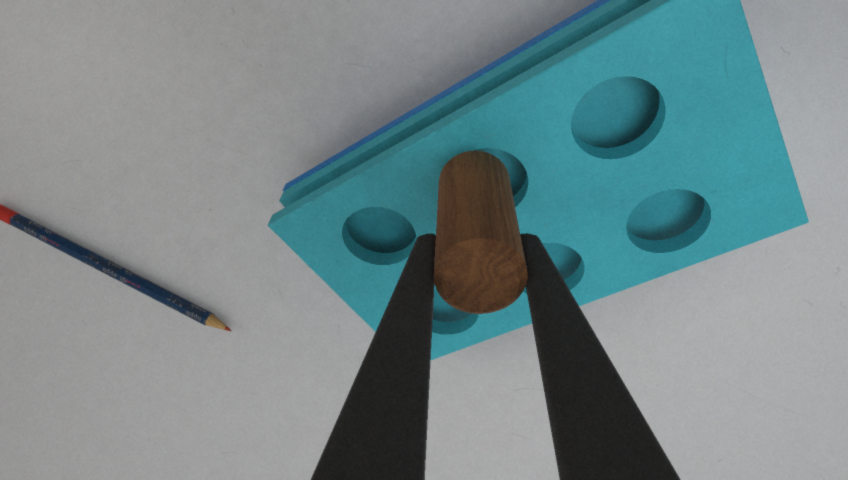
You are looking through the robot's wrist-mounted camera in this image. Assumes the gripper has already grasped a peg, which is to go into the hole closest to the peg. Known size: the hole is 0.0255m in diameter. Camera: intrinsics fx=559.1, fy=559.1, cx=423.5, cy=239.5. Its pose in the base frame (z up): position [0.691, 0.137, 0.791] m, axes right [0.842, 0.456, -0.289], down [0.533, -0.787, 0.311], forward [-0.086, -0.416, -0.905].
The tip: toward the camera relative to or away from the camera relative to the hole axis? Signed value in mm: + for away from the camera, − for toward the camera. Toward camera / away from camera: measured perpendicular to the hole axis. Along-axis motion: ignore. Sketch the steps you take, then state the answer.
Tip at (473, 180), hole at (486, 184)
Gap along the axis ≈ 2.6 mm
Pushed straight in, it lands at (473, 175)
Its miss has a component of 8.6 px toward the camera
Scale that way ≈ 2.73 px/mm
Offset = 8.6 / 2.73 = 3.2 mm
=> -3.2

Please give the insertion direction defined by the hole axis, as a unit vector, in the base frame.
[-0.34, 0.21, -0.92]

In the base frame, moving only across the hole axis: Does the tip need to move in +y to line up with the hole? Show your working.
Move right ≈ 3.9 mm, along [0.84, 0.50, -0.20]
Move away from the camera ≈ 3.1 mm, along [0.42, -0.84, -0.35]
y: 3.9 × 0.5 + 3.1 × -0.84 = -0.7 mm
=> no

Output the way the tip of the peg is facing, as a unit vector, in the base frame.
[-0.32, 0.09, -0.94]

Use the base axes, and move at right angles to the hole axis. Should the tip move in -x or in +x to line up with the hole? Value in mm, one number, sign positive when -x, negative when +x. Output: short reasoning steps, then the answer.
Move right ≈ 3.9 mm, along [0.84, 0.50, -0.20]
Move away from the camera ≈ 3.1 mm, along [0.42, -0.84, -0.35]
x: 3.9 × 0.84 + 3.1 × 0.42 = 4.6 mm
=> -4.6

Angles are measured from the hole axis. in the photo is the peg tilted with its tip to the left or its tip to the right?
left

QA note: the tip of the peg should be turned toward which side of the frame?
Right

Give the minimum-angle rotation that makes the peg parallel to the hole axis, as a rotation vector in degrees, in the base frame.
[7, 2, -2]

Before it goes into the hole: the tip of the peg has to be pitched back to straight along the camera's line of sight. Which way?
Toward the lens

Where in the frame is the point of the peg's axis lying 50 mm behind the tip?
(480, 277)

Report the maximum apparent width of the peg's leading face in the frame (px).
57 px

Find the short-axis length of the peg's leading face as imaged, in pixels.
51 px

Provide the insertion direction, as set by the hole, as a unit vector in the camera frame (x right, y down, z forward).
[0.07, -0.63, 0.77]

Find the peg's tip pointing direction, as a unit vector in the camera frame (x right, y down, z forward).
[0.05, -0.53, 0.85]
